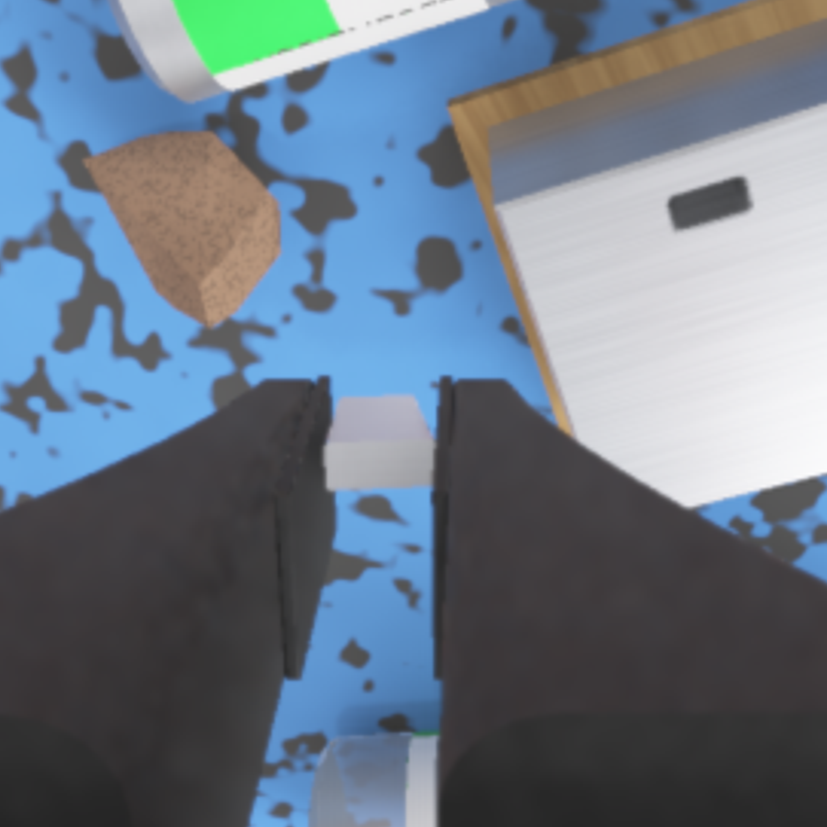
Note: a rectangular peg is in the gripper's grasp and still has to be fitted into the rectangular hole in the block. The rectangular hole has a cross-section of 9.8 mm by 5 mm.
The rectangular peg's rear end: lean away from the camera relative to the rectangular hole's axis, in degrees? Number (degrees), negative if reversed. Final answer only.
-29
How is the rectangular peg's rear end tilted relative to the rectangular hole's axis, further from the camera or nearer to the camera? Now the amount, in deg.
nearer, 29°
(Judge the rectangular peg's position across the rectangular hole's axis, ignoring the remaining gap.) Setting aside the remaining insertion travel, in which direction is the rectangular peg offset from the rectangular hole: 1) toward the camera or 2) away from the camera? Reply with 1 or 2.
2
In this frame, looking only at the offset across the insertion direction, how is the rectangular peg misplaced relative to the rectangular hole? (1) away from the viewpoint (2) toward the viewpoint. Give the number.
1
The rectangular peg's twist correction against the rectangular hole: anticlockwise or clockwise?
The twist correction is anticlockwise.
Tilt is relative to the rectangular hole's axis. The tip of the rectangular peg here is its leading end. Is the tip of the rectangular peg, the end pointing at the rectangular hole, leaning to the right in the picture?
No
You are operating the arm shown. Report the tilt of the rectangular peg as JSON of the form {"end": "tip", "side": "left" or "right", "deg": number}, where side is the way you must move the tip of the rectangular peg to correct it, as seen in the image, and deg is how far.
{"end": "tip", "side": "right", "deg": 8}
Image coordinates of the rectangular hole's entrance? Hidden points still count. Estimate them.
x=709, y=204
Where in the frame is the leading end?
x=377, y=412
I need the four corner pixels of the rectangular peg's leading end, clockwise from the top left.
x=338, y=397, x=414, y=394, x=415, y=427, x=339, y=430
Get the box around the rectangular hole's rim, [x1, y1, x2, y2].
[666, 175, 752, 233]
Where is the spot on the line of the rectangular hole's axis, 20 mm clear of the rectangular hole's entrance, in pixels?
x=741, y=283
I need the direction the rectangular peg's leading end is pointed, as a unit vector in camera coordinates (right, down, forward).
[-0.08, -0.12, 0.99]
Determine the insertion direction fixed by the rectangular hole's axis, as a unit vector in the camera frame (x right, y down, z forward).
[-0.02, -0.60, 0.80]
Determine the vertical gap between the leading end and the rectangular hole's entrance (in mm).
26.6 mm
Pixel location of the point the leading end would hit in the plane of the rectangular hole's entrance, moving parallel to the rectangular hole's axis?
x=385, y=295
